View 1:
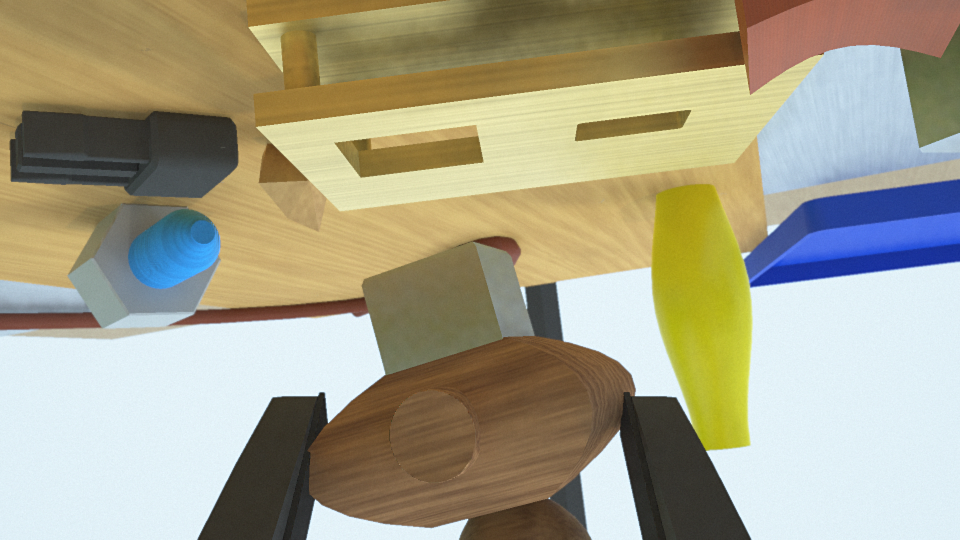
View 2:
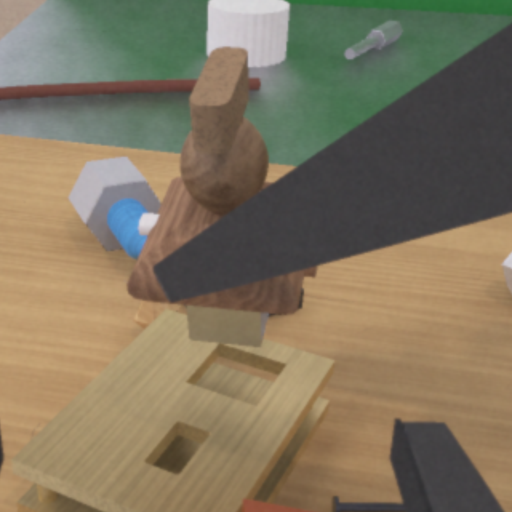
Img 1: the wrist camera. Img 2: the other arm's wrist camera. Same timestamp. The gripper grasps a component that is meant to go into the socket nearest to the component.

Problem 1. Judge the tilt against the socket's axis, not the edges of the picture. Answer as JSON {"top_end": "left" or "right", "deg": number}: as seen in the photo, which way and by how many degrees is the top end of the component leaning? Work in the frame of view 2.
{"top_end": "left", "deg": 4.3}
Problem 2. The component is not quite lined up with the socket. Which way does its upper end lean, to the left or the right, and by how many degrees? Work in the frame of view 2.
To the left, 4.3°
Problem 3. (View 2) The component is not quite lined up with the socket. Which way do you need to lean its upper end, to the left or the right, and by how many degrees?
To the right, 4.3°
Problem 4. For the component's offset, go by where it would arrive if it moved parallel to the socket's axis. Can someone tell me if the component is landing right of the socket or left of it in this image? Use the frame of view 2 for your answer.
It's landing left of it.
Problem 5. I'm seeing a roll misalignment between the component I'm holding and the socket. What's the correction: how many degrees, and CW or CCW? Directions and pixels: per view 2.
14.9° CW
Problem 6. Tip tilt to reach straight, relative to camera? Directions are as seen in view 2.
8.7° toward the camera.
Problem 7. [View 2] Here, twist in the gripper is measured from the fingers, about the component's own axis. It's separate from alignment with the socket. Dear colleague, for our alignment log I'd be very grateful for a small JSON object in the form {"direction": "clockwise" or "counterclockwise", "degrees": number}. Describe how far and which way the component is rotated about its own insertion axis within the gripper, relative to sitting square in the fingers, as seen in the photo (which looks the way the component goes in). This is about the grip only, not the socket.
{"direction": "counterclockwise", "degrees": 18.6}
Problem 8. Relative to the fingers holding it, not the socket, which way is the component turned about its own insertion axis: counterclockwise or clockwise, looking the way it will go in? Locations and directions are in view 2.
Counterclockwise
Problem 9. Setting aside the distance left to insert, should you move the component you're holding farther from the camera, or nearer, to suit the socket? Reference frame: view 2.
Farther
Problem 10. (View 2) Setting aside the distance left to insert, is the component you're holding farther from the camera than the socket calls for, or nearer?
Nearer
